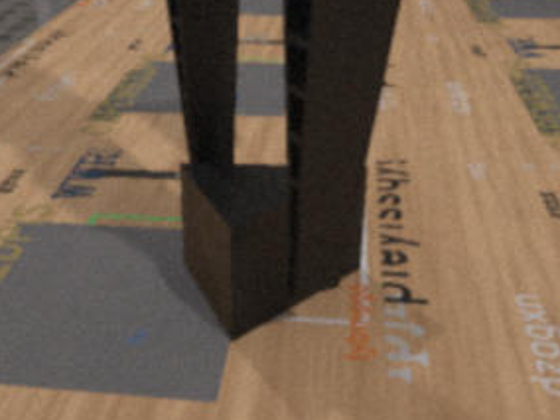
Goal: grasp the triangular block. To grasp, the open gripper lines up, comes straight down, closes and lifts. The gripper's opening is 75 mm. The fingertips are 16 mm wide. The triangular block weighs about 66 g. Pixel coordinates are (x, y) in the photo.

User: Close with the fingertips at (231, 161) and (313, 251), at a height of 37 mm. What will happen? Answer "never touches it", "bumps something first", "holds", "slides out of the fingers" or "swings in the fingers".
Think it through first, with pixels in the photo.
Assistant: Way in: clear.
The fingers overlap it by 6 mm from their tips.
Width at the pads: 41 mm
Once gripped, the pads press on it about 25° from head-on.
Weight: about 66 g
Center of mass: (259, 238), 2 mm horizontally from the middle of where it's gripped
The pads can hold that.
Answer: holds
